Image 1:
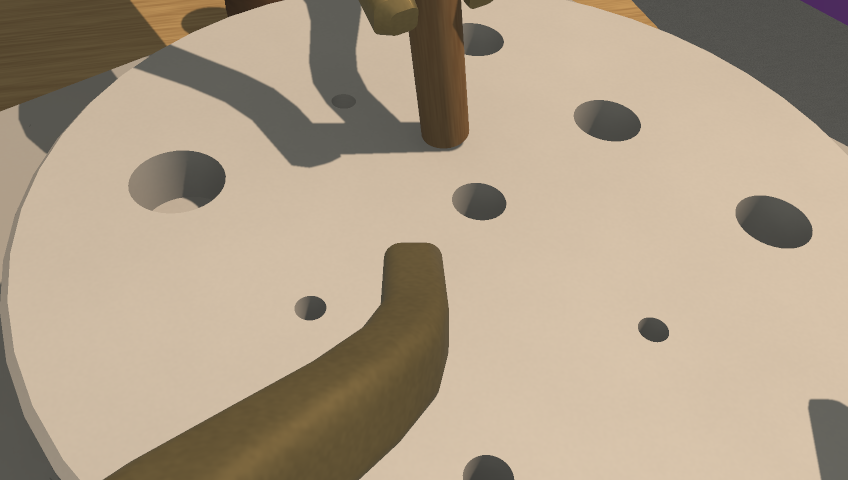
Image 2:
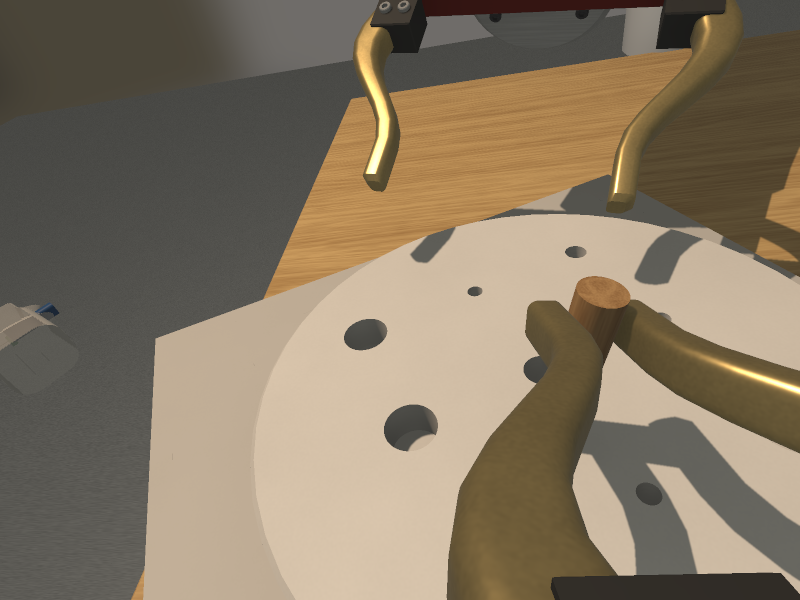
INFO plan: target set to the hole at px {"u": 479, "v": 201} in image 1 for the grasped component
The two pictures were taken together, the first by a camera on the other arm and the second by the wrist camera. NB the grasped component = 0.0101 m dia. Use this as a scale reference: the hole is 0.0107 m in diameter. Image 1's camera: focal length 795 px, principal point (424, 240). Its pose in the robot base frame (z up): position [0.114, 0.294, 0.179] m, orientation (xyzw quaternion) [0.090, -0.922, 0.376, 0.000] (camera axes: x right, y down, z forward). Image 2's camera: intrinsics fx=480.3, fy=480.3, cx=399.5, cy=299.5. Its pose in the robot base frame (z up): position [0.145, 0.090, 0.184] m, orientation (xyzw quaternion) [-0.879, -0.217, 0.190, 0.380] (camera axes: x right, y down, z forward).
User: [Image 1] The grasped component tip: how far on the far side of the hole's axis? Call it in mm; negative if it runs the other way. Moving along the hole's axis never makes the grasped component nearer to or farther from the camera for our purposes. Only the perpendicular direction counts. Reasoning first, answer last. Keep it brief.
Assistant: Image 1: tip at (445, 131), hole at (479, 201)
Image 2: tip at (554, 428), hole at (542, 369)
Let g be the gap along the axis, d the offset away from image 1's camera, and s the offset to the right in image 1
s ≈ -8.7 mm
In image 1 it looks 13.3 mm out along the axis: 0.74 g + 0.68 d + 0.03 s = 13.3
In image 2 it looks -14.5 mm out along the axis: 0.65 g - 0.73 d + 0.2 s = -14.5
Solving: g = 1.2 mm, d = 18.6 mm
Answer: +18.6
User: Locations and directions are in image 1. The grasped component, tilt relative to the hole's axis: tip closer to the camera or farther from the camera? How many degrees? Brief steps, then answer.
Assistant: If it were straight, the grasped component would be seen about 52° from end-on
It's seen about 47° from end-on
Its rear end leans 52 - 47 = 5° closer to the camera, so its tip points farther from the camera
Answer: farther, 5 degrees
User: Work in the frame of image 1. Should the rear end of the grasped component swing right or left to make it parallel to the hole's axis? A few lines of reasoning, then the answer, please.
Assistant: Tip at (445, 131)
30 mm back along its center line: (433, 9)
If it were straight, that would be at (459, 1)
The difference has a component of 24.2 px left
At about 5.49 px/mm, that's 24.2 / 5.49 = 4.4 mm
Its rear end leans asin(4.4 / 30) = 8° that way, so its tip points right
Answer: right
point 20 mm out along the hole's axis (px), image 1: (492, 118)
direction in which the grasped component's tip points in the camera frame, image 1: [0.09, 0.63, 0.77]
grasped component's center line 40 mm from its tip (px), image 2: (596, 308)
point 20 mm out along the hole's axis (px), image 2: (544, 319)
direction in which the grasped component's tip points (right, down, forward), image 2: [-0.01, 0.77, 0.64]
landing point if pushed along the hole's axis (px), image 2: (554, 431)
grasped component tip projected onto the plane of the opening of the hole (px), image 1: (444, 136)
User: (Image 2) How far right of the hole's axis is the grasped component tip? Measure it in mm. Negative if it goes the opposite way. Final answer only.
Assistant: +3.7
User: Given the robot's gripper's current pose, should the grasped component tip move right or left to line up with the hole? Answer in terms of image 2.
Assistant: left
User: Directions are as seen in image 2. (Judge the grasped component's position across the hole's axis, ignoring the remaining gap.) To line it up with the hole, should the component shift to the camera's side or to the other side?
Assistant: the other side
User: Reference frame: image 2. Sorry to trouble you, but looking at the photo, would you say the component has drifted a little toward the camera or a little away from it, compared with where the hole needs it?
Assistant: toward
